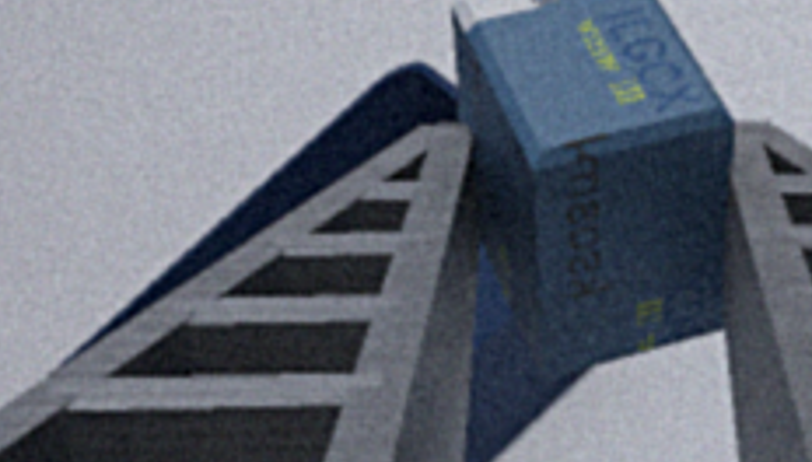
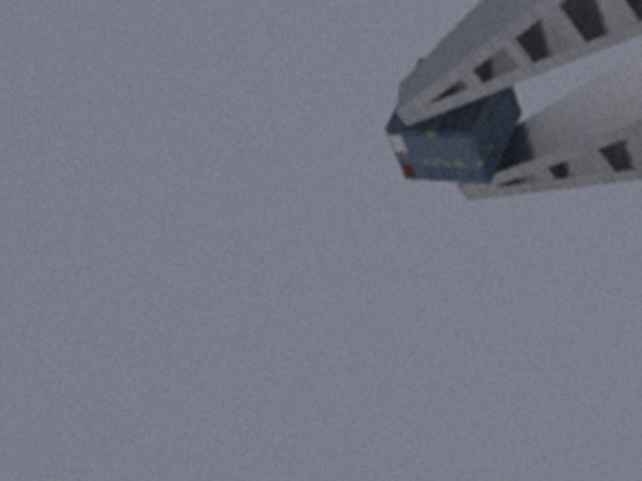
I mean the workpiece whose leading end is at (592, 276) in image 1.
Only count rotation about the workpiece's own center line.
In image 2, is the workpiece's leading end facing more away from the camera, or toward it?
toward
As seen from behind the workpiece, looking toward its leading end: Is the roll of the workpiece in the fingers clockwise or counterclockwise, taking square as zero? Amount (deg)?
counterclockwise, 19°
